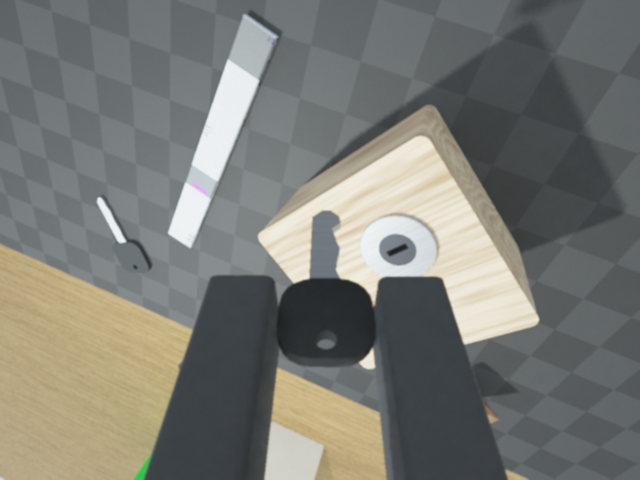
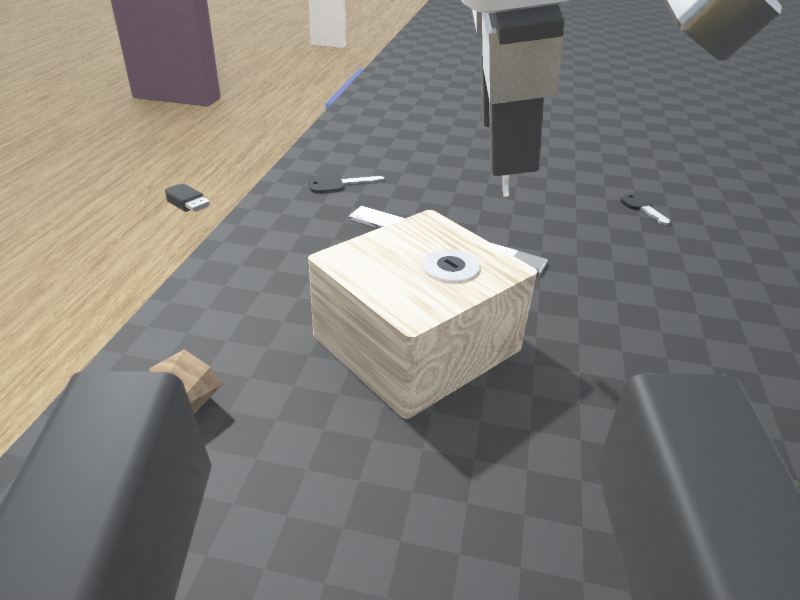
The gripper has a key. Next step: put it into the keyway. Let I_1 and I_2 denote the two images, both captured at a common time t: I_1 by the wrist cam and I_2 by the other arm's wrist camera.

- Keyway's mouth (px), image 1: (397, 250)
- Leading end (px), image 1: (326, 213)
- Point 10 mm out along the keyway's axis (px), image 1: (393, 265)
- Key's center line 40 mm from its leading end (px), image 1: (326, 338)
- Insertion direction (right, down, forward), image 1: [0.29, -0.49, 0.82]
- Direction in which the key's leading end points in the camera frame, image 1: [0.01, -0.65, 0.76]
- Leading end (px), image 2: (505, 195)
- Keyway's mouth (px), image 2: (451, 263)
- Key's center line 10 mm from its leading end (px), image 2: (505, 179)
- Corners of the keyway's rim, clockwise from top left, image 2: (443, 260), (447, 259), (459, 266), (455, 268)
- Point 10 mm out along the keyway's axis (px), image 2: (453, 246)
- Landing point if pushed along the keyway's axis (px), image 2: (498, 243)
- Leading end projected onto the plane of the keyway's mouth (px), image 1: (349, 177)

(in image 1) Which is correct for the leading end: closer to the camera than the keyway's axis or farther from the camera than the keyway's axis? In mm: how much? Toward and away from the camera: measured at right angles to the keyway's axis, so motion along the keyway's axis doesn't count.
Closer, 20.2 mm

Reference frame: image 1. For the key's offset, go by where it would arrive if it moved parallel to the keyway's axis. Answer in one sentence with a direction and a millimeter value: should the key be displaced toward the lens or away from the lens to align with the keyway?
It should be displaced 20.2 mm away from the lens.

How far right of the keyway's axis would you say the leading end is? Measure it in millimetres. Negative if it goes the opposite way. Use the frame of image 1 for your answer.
-25.0

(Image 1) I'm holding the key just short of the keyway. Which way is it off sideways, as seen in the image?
Left.

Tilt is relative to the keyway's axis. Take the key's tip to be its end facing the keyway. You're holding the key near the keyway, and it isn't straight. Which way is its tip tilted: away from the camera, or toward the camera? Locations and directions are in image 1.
toward

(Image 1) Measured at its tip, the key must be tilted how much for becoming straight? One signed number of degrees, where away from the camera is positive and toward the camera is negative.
+6°

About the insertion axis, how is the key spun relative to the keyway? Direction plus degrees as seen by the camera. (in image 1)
CW 39°

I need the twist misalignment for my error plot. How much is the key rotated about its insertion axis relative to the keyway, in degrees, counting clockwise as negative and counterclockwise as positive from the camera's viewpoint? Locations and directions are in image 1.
-39°

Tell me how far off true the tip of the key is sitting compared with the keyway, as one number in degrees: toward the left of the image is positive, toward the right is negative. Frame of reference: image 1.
18°

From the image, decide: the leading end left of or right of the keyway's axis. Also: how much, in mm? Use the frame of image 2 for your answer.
Right, 21.6 mm
